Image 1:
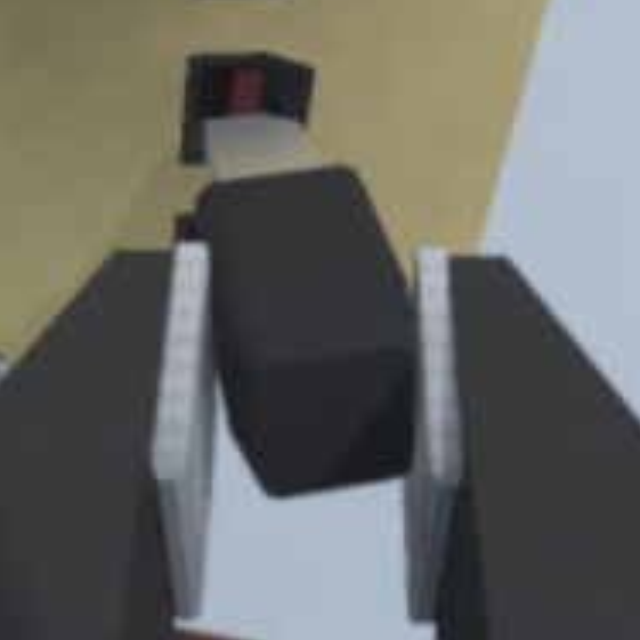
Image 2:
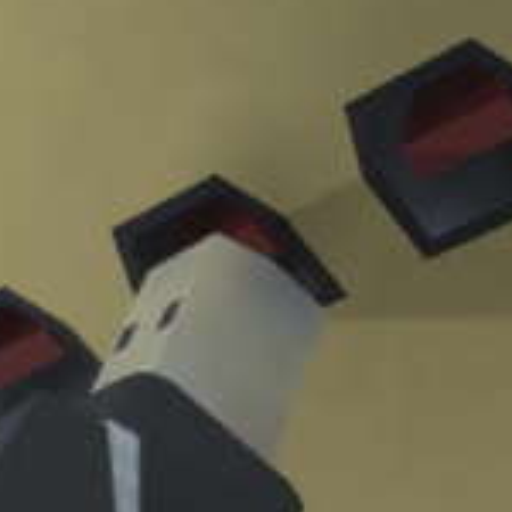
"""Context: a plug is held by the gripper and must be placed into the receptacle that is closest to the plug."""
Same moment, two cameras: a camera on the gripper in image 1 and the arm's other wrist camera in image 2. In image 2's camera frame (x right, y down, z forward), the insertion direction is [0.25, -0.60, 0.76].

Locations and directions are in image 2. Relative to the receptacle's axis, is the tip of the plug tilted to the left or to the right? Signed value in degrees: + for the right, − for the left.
3

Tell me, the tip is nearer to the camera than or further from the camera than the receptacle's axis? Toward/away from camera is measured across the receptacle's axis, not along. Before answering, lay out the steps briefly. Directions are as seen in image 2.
Image 2: tip at [231, 292], receptacle at [216, 268]
Image 1: tip at [254, 159], receptacle at [247, 109]
Let g be the gap along the axis, d the offset away from image 2's camera, and s the offset to the right in image 2
s ≈ 1.2 mm
In image 2 it looks 0.9 mm out along the axis: 0.63 g + 0.78 d - 0.01 s = 0.9
In image 1 it looks 3.8 mm out along the axis: 0.63 g - 0.74 d + 0.24 s = 3.8
Solving: g = 3.6 mm, d = -1.7 mm
=> Nearer

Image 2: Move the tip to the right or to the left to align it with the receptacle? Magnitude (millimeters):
Left, 1.2 mm

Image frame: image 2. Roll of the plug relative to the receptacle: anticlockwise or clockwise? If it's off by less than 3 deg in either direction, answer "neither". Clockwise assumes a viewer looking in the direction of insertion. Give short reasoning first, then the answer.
Across its tip, its midline runs from [183, 249] to [279, 334]
Matched to the receptacle, that would run from [189, 246] to [273, 337]
So it's rolled about 7° anticlockwise
=> Anticlockwise

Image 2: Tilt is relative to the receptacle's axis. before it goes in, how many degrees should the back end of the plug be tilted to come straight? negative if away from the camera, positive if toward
+11°

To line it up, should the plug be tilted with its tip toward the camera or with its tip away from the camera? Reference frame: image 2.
Tilt it 11° with its tip away from the camera.
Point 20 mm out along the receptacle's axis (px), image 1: [306, 292]
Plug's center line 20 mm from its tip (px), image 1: [302, 314]
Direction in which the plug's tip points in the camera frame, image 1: [-0.20, -0.46, 0.87]
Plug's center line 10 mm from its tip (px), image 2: [170, 434]
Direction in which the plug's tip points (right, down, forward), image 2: [0.34, -0.70, 0.62]
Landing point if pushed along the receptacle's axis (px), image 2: [245, 252]
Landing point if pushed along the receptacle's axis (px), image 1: [245, 130]
